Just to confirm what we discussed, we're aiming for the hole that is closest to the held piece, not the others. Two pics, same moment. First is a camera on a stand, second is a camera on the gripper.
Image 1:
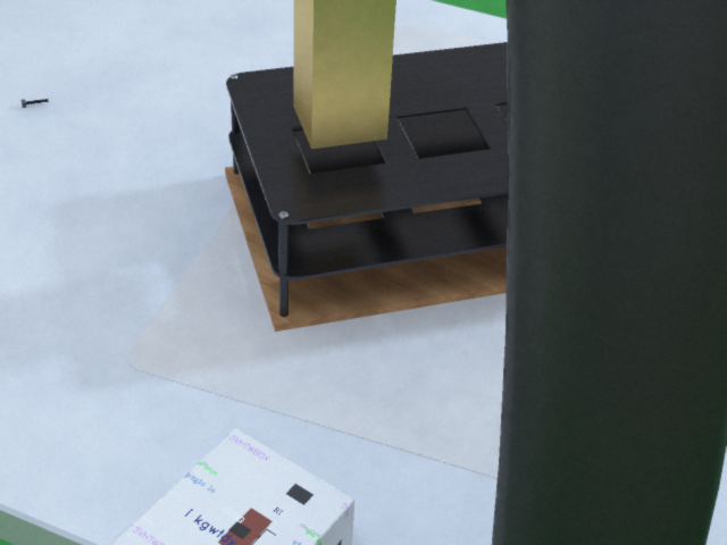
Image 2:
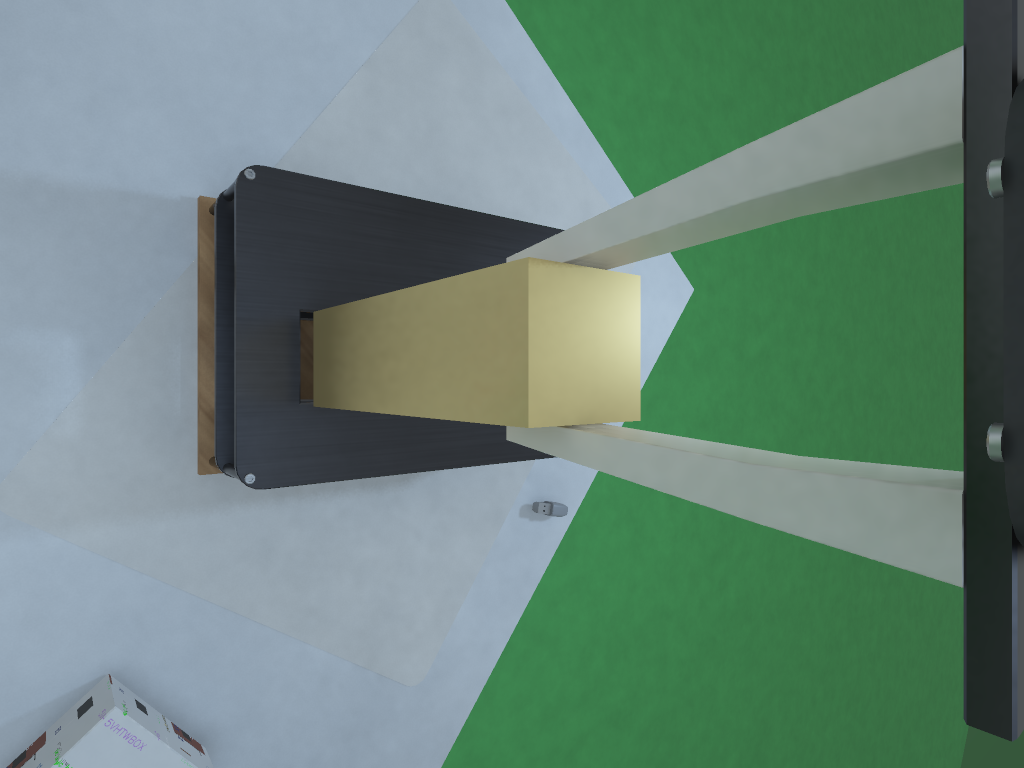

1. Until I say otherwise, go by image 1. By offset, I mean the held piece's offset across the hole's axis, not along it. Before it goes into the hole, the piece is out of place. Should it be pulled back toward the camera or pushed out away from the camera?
Pushed out
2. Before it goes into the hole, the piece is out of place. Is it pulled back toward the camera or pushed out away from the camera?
Pulled back
